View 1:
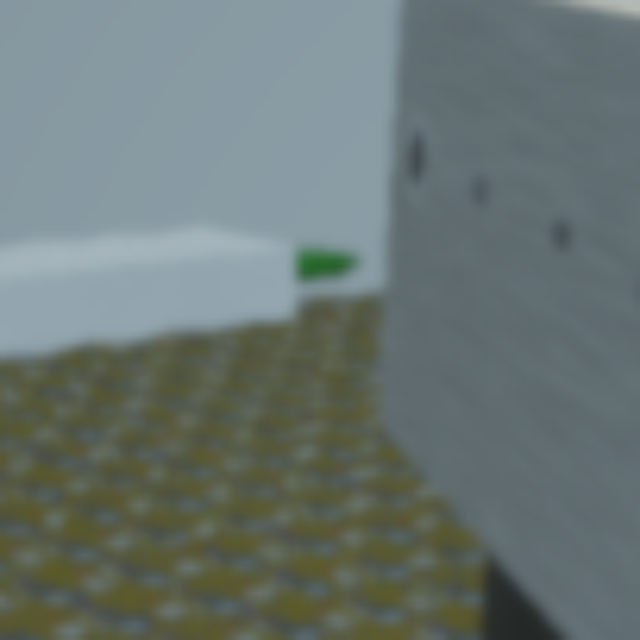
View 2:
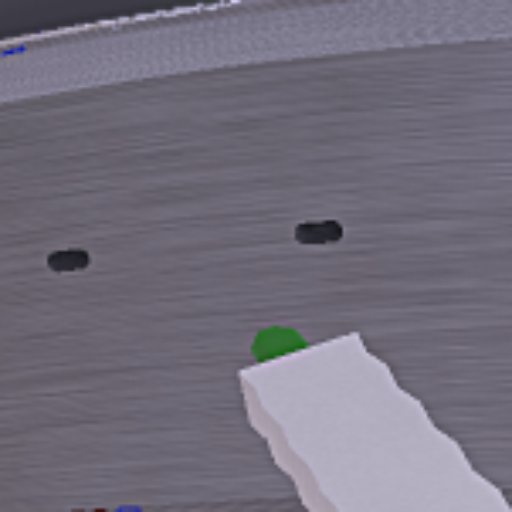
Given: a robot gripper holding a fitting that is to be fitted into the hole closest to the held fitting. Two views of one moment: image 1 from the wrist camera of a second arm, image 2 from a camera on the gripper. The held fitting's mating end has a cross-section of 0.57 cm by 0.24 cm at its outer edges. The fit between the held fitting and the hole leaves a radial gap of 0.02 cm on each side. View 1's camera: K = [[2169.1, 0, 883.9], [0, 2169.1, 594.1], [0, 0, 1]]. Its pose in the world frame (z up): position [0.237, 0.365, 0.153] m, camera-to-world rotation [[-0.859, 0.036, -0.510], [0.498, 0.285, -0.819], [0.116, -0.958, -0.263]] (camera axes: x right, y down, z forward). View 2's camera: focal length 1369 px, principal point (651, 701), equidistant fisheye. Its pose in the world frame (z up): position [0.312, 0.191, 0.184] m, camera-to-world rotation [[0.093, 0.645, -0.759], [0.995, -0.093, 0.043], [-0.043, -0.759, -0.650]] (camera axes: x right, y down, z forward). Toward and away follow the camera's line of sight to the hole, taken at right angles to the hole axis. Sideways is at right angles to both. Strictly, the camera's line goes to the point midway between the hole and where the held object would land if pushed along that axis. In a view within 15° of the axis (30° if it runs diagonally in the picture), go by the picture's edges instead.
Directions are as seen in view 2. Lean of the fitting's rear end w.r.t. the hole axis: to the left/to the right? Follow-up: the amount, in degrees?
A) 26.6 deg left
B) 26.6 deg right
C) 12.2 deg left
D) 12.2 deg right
B
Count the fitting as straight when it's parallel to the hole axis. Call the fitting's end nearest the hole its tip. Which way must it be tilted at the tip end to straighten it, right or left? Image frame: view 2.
right
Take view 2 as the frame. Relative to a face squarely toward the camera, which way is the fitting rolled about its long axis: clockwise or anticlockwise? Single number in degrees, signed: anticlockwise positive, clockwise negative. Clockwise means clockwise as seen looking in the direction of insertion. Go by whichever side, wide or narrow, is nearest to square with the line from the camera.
-22.8
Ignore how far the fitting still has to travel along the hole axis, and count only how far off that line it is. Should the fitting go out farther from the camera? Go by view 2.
No
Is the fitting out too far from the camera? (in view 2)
Yes
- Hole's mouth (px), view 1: (561, 234)
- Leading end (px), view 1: (350, 259)
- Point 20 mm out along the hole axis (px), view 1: (356, 221)
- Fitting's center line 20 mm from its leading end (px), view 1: (178, 279)
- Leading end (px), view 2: (267, 332)
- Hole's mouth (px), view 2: (318, 232)
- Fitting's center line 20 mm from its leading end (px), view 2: (327, 409)
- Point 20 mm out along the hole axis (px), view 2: (276, 299)
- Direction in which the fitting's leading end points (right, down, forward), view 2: [-0.51, -0.59, 0.63]
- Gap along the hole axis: 0.0200 m
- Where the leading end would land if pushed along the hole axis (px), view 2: (309, 263)
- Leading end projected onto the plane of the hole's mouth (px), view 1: (553, 271)
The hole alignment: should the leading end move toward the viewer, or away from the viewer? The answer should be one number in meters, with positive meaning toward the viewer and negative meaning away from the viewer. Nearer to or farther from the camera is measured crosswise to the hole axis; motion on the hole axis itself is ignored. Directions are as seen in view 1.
0.0022
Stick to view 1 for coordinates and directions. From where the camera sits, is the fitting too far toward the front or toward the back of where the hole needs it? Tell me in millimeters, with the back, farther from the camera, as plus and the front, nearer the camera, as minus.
+2.2 mm
